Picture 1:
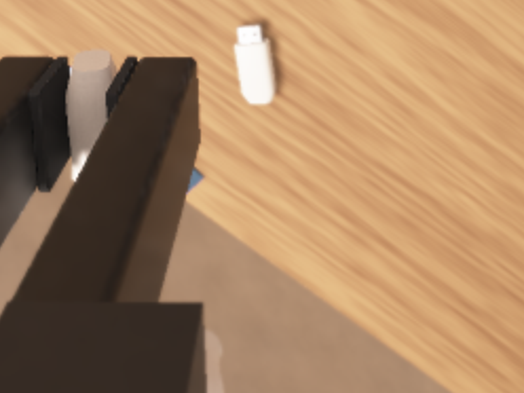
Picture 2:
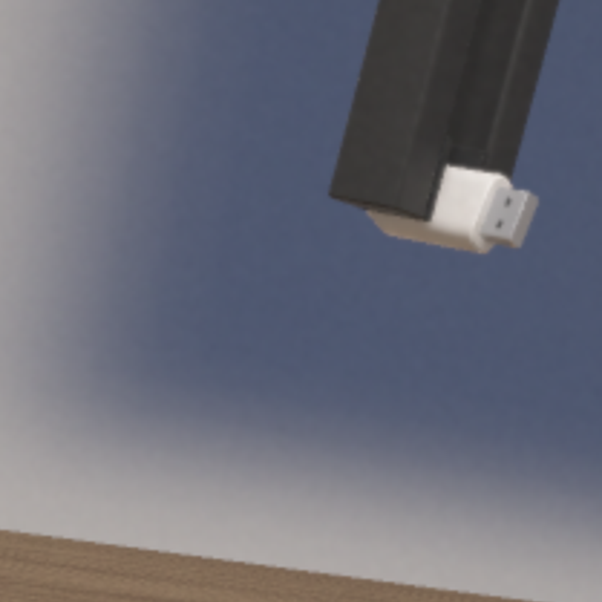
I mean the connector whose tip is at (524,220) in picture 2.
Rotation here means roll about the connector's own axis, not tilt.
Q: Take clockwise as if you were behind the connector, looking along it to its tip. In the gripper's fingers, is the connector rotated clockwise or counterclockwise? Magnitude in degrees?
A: Counterclockwise, 11 degrees
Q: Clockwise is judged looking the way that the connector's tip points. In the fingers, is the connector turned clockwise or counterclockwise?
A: Counterclockwise
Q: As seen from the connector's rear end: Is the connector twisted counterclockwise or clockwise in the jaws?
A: Counterclockwise
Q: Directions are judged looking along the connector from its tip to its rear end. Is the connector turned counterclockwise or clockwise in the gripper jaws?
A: Clockwise
